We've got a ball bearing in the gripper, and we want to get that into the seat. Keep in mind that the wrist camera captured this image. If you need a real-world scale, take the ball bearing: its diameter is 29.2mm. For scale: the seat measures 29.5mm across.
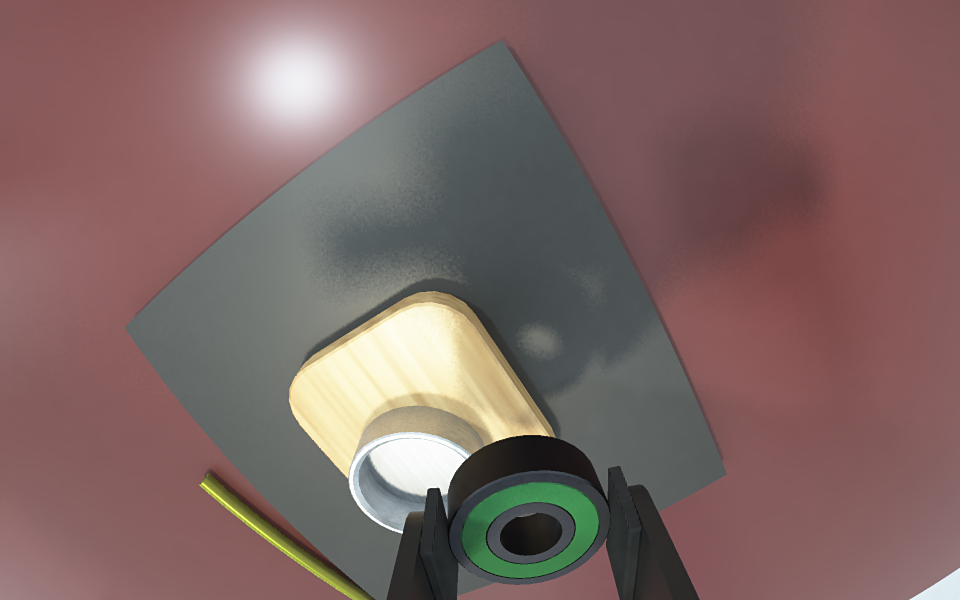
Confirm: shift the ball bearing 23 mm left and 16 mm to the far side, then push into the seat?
Not yet. Tilt the ball bearing's tail end 3 degrees left, pivoting on its leading end. Then make that move, and guide it straight in.

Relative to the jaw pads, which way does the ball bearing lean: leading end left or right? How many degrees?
4 degrees left
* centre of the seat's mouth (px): (417, 490)
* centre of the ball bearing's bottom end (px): (523, 496)
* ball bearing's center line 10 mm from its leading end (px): (530, 532)
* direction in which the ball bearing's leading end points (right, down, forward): [-0.06, -0.31, 0.95]
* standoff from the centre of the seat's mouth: 19 mm
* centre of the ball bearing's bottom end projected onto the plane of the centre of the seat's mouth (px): (517, 441)
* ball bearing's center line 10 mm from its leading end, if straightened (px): (527, 533)
